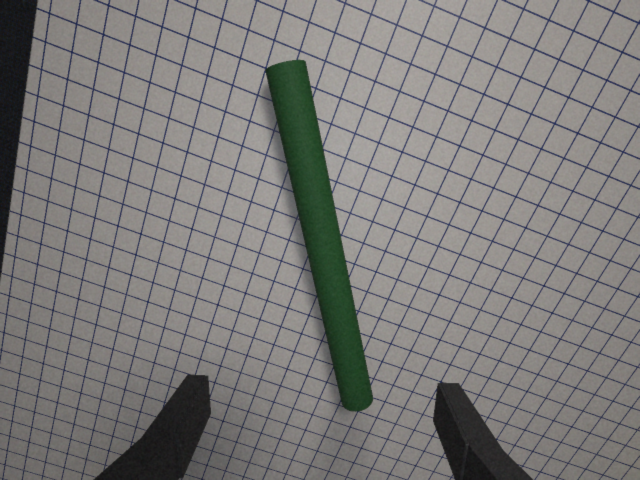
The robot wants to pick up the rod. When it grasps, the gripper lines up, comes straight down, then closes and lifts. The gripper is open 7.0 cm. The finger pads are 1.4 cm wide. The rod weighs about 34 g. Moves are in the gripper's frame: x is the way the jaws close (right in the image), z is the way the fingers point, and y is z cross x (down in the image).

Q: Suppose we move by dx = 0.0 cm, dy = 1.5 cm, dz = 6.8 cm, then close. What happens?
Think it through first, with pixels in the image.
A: Open fingertips: (255, 326) and (392, 330)
Their height above the table: 0.7 cm
Way in: clear.
The fingers overlap it by 1.0 cm from their tips.
Width at the pads: 1.8 cm
Once gripped, the pads press on it head-on.
Weight: about 34 g
Center of mass: (326, 254), 4.1 cm horizontally from the middle of where it's gripped
The pads can hold that.
Answer: It's held firmly, and lifts cleanly.

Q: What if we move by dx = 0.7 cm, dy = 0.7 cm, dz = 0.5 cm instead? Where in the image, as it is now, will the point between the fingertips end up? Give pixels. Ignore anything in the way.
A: (341, 407)

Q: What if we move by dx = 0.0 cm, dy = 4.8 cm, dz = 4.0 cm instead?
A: (320, 424)
